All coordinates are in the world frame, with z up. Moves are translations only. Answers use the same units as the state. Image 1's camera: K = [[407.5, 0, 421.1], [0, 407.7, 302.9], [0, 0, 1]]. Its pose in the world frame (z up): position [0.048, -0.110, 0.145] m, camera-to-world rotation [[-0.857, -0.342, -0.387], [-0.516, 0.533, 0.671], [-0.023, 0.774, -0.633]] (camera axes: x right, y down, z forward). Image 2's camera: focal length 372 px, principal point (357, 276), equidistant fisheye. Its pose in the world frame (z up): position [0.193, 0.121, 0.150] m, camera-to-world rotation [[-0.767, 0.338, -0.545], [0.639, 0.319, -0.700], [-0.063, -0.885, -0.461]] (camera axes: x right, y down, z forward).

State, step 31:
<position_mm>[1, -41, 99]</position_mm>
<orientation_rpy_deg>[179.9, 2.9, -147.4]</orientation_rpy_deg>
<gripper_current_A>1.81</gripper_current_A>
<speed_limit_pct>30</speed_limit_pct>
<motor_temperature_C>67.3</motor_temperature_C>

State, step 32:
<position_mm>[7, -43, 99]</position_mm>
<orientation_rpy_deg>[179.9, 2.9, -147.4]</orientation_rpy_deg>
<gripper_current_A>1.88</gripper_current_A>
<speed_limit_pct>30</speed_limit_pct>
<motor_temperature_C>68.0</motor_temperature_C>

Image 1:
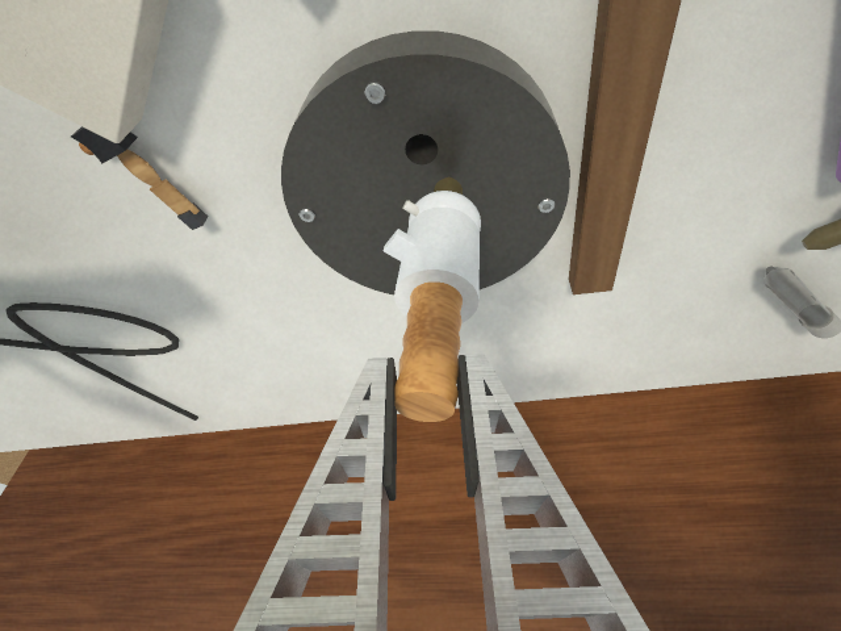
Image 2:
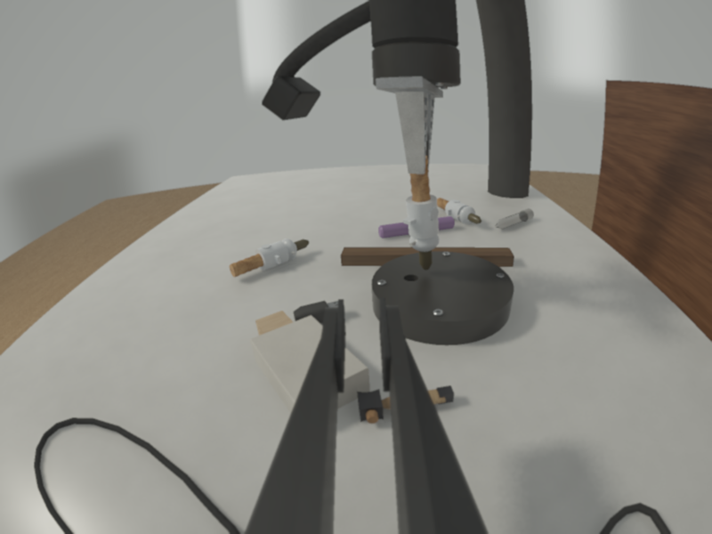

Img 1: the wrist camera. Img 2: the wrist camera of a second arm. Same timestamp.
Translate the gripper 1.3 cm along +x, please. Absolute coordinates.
[20, -43, 99]
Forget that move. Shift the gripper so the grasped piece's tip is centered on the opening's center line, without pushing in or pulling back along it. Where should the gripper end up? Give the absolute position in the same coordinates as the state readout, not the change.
[20, -46, 99]
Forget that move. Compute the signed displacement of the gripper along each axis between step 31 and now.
[6, -2, 0]
